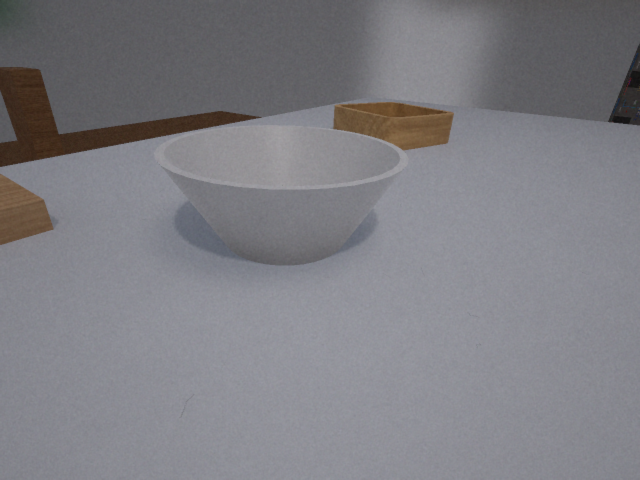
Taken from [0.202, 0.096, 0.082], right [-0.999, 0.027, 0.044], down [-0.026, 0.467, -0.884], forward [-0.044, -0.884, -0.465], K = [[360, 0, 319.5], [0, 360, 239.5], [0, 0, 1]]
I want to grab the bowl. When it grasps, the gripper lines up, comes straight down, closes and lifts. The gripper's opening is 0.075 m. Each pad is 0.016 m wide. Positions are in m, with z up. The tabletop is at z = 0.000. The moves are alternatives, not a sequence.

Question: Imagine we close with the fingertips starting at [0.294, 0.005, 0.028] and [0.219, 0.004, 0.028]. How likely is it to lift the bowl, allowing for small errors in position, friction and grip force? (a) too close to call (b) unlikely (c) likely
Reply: b

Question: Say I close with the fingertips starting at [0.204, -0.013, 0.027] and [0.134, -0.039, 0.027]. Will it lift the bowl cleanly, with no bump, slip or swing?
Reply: No
